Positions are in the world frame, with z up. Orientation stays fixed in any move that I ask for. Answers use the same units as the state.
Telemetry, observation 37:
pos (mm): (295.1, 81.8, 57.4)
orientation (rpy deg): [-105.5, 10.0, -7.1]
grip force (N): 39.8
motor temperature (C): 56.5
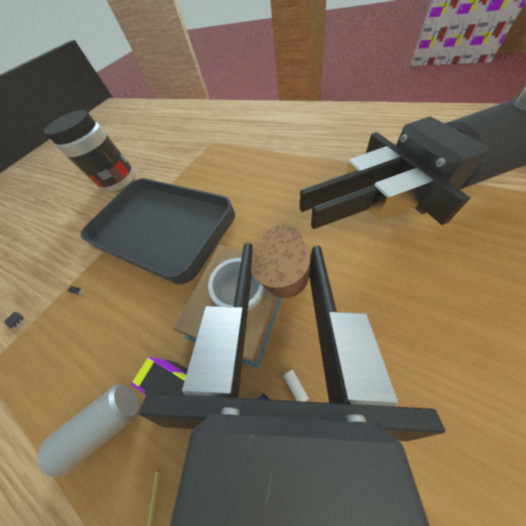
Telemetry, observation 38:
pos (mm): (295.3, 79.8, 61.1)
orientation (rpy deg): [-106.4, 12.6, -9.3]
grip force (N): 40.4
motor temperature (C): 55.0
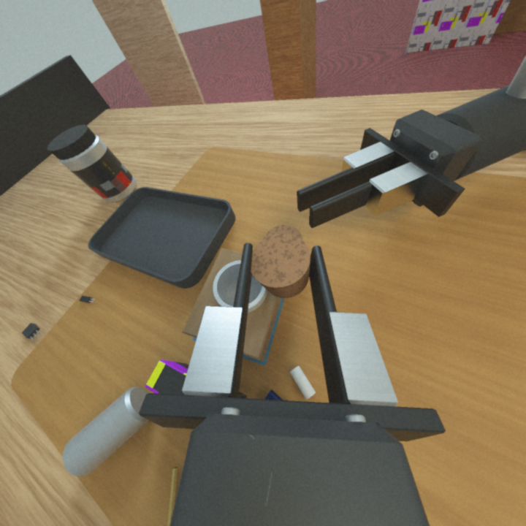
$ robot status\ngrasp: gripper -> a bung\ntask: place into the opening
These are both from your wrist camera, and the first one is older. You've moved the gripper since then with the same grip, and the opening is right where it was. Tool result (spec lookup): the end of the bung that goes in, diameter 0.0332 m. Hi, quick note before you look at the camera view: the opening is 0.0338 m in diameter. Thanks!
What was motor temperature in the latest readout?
55.0 C

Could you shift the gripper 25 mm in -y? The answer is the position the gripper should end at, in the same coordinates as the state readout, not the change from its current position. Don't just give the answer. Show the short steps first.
Now at (295.3, 79.8, 61.1)
Move by (0.0, -25.0, 0.0)
x: 295.3 + 0.0 = 295.3
y: 79.8 - 25.0 = 54.8
z: 61.1 + 0.0 = 61.1
=> (295.3, 54.8, 61.1)
